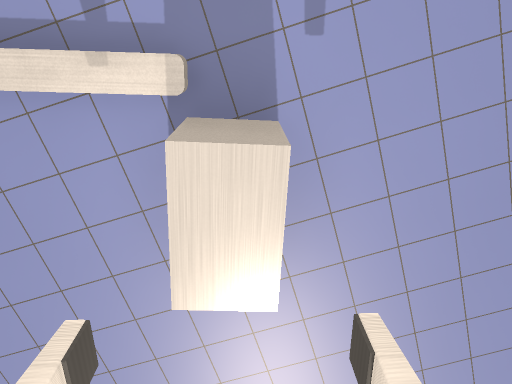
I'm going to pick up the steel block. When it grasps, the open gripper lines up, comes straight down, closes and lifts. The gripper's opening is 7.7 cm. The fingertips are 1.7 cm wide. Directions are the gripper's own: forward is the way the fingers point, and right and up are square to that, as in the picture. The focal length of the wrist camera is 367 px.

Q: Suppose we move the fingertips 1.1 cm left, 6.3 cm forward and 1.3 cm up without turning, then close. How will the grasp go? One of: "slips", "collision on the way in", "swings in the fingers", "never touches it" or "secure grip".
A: secure grip

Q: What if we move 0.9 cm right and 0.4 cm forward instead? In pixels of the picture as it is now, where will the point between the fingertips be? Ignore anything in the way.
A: (253, 328)

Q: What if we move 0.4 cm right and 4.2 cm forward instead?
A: (239, 264)

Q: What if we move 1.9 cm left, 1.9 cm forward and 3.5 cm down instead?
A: (179, 378)

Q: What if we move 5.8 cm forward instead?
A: (231, 245)
